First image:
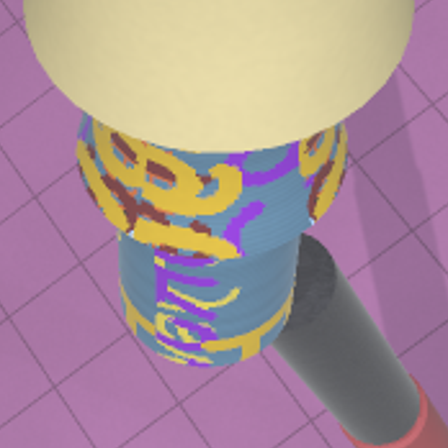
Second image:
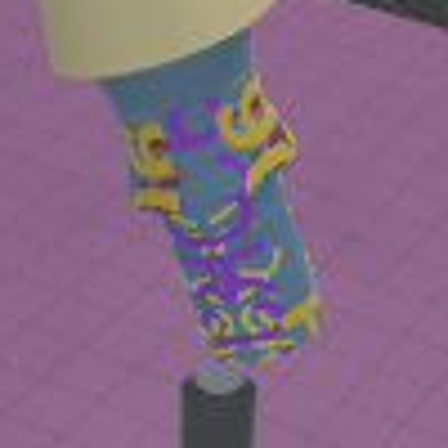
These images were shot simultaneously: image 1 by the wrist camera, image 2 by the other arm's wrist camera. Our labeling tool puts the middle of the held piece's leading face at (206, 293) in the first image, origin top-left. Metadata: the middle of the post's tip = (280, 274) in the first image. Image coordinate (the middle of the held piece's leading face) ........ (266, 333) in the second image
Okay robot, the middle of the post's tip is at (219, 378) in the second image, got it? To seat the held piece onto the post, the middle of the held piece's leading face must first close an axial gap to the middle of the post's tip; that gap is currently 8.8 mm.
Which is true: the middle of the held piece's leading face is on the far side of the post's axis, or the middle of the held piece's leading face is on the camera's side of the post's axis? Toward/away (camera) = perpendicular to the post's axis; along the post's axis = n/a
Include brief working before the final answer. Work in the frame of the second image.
The second image: bottom at (266, 333), post at (219, 378)
The first image: bottom at (206, 293), post at (280, 274)
Let g be the gap along the axis, d the offset away from the second image's camera, and s the offset to the right in the second image
s ≈ 5.7 mm
In the second image it looks 5.6 mm out along the axis: 0.8 g + 0.6 d - 0.01 s = 5.6
In the first image it looks 2.5 mm out along the axis: 0.37 g - 0.81 d - 0.46 s = 2.5
Solving: g = 8.8 mm, d = -2.3 mm
Final answer: camera's side
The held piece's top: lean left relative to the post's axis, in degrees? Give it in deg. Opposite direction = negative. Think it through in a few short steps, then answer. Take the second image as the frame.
Bottom at (266, 333)
30 mm back along its center line: (189, 105)
If it were straight, that would be at (278, 112)
The difference has a component of 88.7 px left
At about 8.94 px/mm, that's 88.7 / 8.94 = 9.9 mm
Its top leans asin(9.9 / 30) = 19° that way, so its bottom points right
Final answer: 19
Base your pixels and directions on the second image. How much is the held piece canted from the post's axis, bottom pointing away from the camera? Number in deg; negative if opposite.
-9
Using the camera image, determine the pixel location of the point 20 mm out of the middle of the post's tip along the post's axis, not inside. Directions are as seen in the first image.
(224, 201)
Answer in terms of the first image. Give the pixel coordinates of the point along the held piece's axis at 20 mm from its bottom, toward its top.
(211, 160)
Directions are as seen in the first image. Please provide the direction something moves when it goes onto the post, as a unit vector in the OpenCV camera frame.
[0.33, 0.31, 0.89]
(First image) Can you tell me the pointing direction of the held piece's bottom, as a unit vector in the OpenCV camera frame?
[0.04, 0.53, 0.85]
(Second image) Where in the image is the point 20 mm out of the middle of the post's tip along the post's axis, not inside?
(223, 243)
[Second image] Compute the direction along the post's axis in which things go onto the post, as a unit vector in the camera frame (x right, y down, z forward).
[-0.04, 0.76, 0.65]
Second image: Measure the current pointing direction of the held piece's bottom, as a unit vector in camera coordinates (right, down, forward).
[0.29, 0.81, 0.50]
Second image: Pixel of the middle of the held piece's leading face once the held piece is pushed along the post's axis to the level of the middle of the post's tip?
(263, 391)
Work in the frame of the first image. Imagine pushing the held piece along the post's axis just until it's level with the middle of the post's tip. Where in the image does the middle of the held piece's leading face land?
(231, 321)
